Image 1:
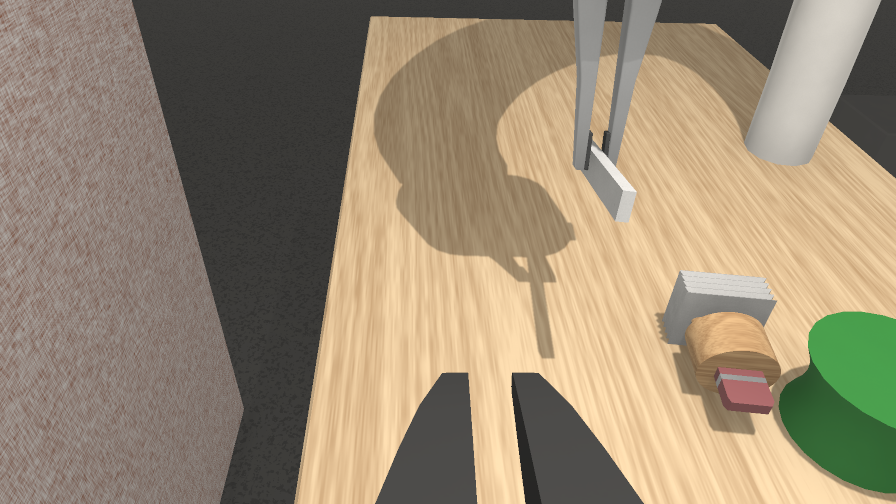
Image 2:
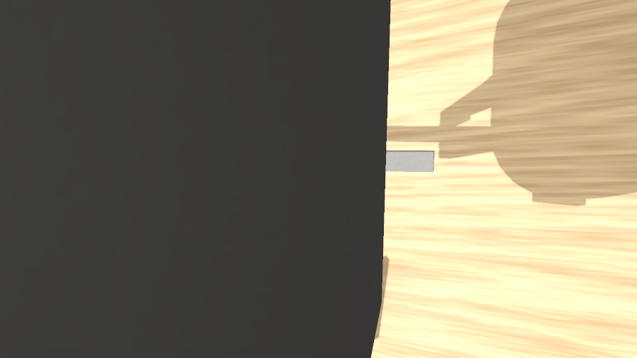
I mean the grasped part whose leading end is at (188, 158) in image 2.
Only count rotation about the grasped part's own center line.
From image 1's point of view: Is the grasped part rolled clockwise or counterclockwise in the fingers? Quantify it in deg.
clockwise, 5 degrees

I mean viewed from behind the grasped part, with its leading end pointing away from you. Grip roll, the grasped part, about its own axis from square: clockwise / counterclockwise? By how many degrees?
counterclockwise, 5 degrees

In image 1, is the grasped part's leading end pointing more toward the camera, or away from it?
toward
